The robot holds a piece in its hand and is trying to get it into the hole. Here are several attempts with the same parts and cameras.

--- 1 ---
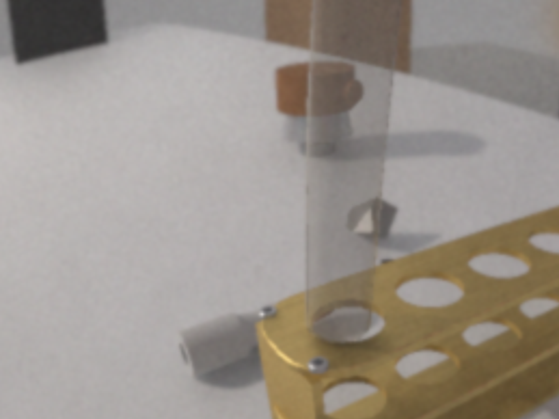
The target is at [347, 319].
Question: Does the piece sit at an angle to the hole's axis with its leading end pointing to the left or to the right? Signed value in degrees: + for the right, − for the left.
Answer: -4
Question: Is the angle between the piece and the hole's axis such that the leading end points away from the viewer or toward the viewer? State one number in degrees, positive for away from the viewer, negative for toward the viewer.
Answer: 6

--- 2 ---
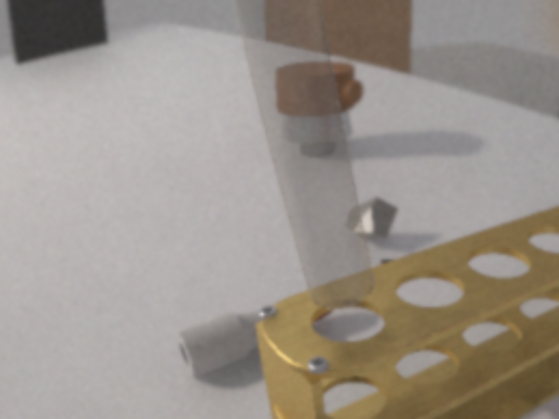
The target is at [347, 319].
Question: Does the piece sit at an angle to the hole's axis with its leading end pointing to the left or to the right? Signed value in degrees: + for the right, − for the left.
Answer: 9
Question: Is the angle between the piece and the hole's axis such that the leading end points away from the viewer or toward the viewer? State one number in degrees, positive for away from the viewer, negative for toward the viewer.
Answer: 6

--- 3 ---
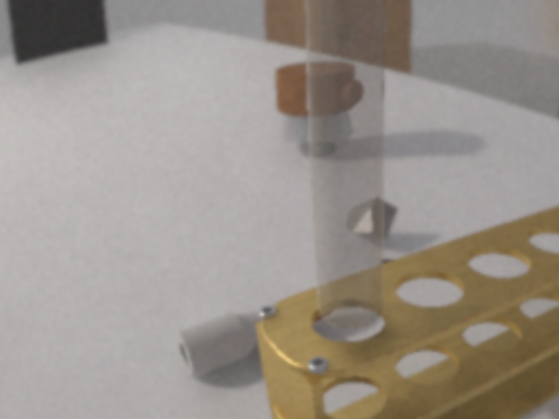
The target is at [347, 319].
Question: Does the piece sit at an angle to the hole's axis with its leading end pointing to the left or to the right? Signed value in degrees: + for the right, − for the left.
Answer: 0
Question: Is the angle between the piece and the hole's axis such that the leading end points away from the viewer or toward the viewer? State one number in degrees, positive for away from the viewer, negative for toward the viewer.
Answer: -1

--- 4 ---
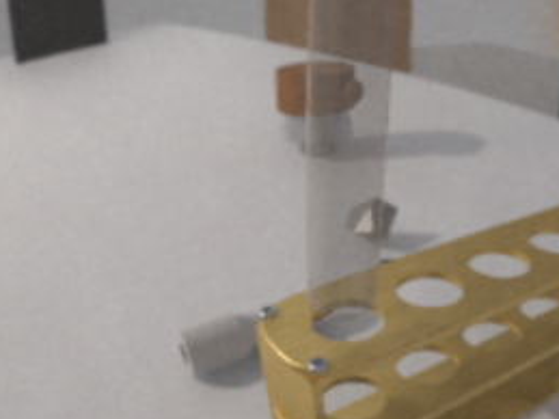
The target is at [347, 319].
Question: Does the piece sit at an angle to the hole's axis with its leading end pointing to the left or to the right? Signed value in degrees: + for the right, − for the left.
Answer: -3
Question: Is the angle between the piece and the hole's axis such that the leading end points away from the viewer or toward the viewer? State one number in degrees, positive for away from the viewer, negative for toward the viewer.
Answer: 1

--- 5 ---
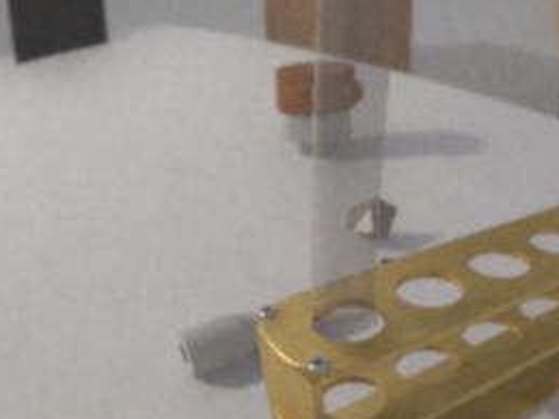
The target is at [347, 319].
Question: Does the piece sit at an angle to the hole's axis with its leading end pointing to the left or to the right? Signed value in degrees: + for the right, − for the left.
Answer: -4
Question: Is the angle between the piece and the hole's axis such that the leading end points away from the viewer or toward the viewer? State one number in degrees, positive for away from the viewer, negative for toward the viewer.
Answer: -3

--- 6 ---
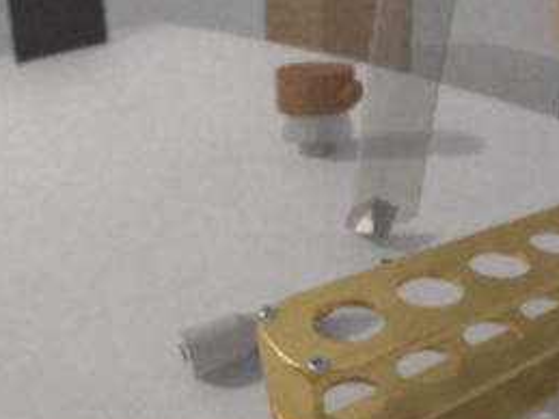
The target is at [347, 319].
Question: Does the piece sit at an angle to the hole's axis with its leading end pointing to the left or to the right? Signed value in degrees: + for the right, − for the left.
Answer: -8
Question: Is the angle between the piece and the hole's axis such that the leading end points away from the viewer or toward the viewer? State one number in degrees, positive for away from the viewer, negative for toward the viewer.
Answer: -1

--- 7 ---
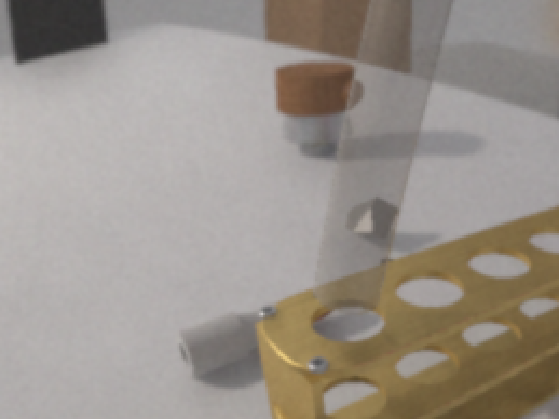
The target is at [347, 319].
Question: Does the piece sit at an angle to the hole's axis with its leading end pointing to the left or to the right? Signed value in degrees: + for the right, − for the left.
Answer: -12
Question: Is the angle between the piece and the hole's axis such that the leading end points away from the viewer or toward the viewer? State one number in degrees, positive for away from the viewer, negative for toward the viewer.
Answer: -3

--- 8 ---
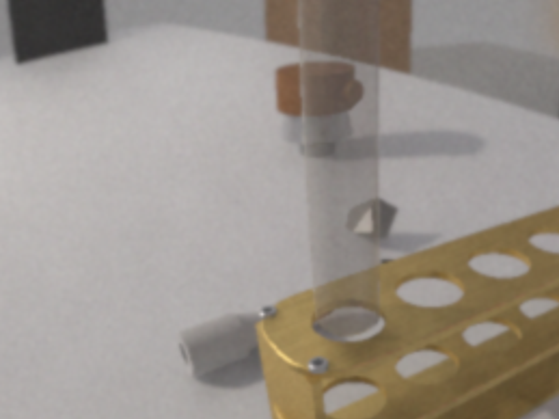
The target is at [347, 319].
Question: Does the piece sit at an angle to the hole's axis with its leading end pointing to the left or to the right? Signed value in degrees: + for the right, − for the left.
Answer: 0
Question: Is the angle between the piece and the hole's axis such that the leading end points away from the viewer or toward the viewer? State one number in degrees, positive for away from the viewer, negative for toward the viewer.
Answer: 0
